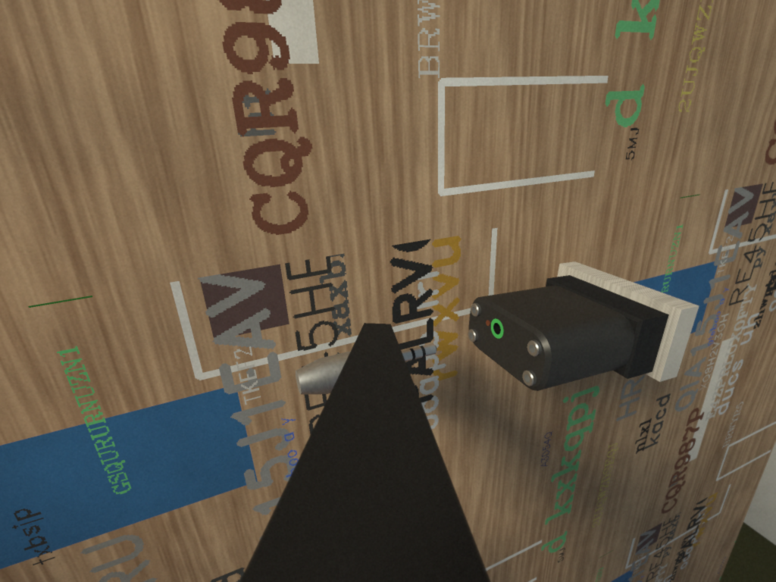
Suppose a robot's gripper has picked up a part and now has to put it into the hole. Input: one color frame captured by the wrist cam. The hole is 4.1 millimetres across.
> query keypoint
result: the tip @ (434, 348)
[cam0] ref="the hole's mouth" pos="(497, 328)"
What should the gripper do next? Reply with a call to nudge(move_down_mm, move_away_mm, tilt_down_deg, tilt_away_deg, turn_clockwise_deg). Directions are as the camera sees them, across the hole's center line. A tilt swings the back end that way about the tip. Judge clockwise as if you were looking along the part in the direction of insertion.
nudge(-2.4, 2.5, -2, -1, 0)
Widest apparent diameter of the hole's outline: 12 px
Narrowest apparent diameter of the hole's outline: 7 px
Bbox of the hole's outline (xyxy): [493, 322, 500, 334]
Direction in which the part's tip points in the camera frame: [0.92, -0.17, 0.36]
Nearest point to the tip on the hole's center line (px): (429, 341)
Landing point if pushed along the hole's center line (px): (503, 334)
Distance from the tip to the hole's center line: 3.5 mm
